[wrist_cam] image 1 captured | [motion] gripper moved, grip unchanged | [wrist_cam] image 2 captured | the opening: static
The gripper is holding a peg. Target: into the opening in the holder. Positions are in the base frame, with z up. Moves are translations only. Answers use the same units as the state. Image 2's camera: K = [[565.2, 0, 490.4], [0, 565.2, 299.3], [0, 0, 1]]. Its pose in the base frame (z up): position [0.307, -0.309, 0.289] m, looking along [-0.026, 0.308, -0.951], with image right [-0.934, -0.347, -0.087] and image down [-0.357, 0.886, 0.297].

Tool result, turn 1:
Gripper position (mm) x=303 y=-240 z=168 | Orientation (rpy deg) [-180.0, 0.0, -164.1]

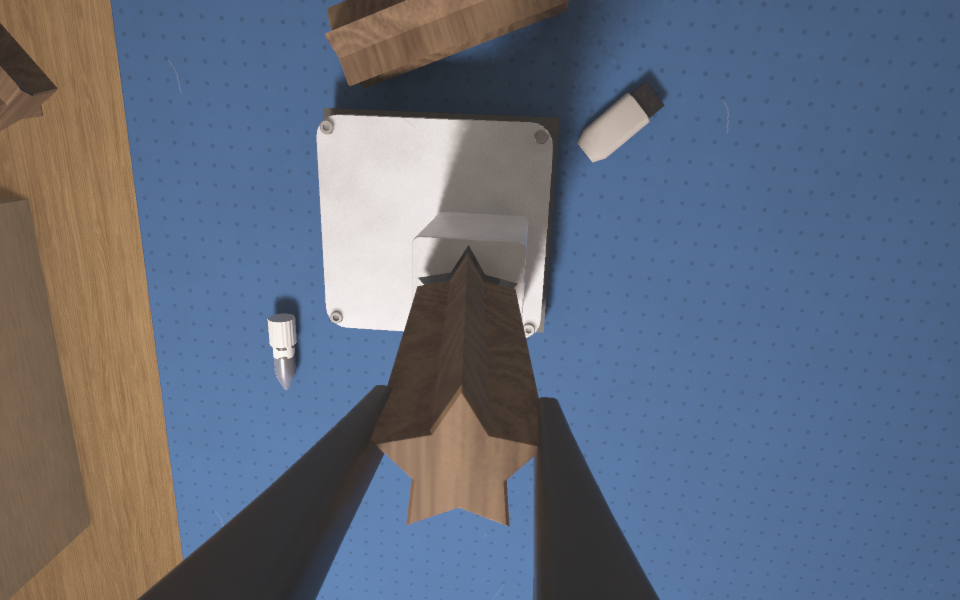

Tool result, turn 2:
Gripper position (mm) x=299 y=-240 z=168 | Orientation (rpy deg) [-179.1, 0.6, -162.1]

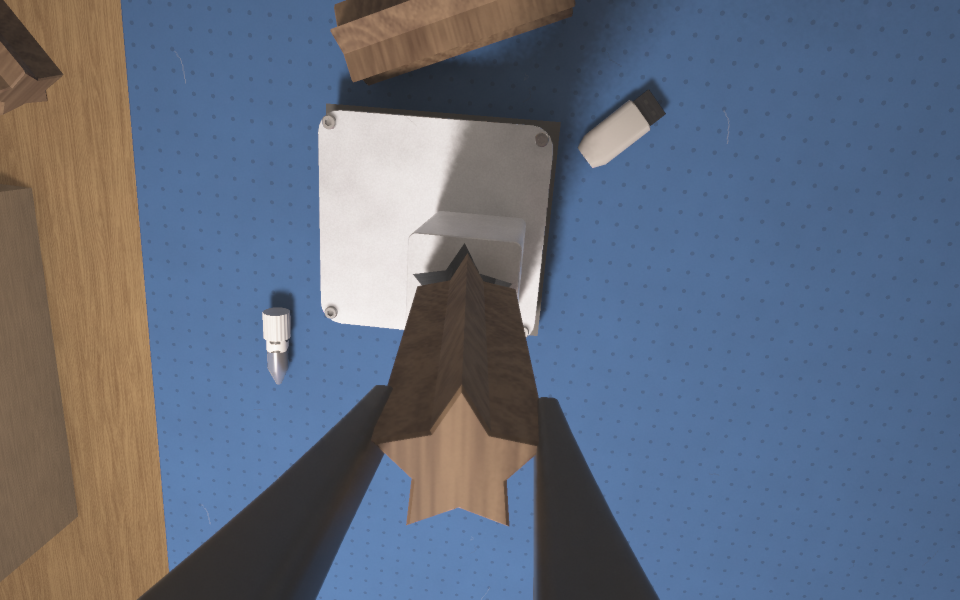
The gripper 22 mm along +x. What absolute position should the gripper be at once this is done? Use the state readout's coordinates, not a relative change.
x=321 y=-240 z=168
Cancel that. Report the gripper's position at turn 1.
x=303 y=-240 z=168
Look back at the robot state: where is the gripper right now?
x=299 y=-240 z=168
